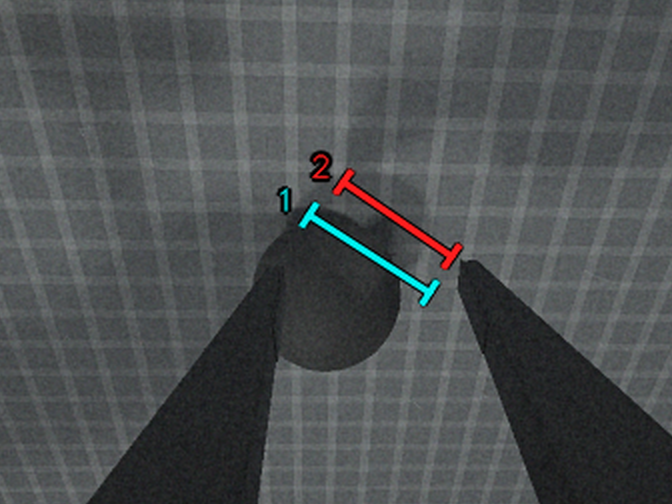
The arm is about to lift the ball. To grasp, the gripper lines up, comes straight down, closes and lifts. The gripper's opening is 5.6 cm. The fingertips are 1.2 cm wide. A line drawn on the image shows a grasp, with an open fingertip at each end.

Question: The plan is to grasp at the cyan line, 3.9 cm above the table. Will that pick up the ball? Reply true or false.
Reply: false
